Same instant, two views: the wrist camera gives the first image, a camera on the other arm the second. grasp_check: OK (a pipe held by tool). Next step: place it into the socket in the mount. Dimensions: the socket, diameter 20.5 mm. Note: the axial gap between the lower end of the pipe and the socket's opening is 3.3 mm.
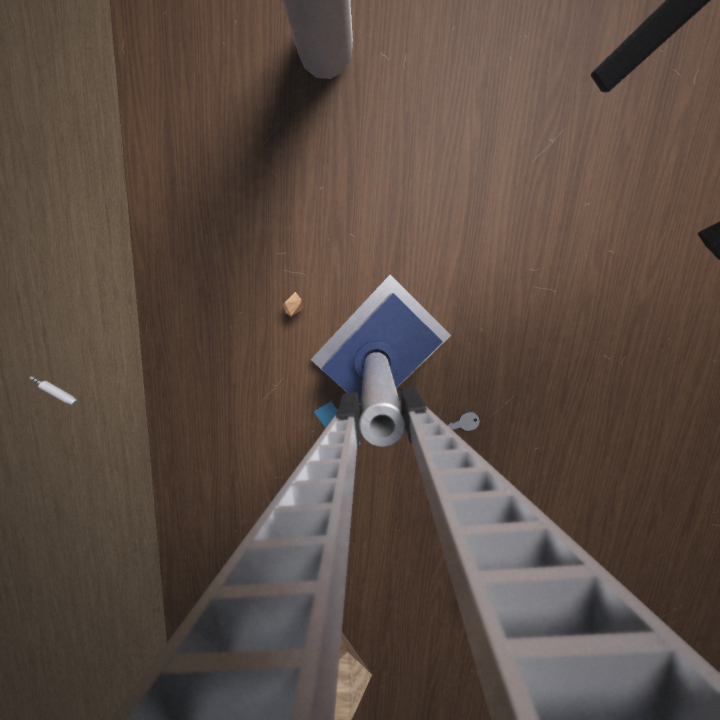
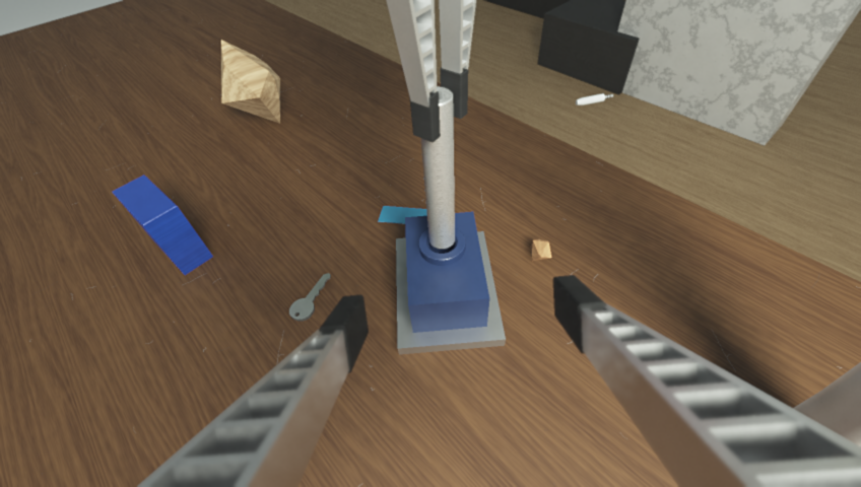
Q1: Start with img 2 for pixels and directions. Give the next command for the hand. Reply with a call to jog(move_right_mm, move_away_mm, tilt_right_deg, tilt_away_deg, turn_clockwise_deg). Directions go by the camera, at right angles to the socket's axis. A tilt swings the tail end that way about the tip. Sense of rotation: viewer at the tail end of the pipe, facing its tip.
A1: jog(-0.2, 0.2, 0, 0, 0)
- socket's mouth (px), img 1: (376, 363)
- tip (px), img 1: (376, 364)
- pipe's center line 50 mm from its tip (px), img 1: (377, 381)
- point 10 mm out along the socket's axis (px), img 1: (376, 366)
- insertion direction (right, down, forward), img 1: [0.03, -0.21, 0.98]
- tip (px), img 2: (442, 238)
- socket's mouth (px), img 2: (442, 241)
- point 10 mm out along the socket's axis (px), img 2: (441, 232)
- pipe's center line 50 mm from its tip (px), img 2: (439, 189)
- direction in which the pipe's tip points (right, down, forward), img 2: [0.05, 0.65, 0.76]
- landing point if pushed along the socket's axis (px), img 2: (442, 241)
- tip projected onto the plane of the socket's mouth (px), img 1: (376, 363)
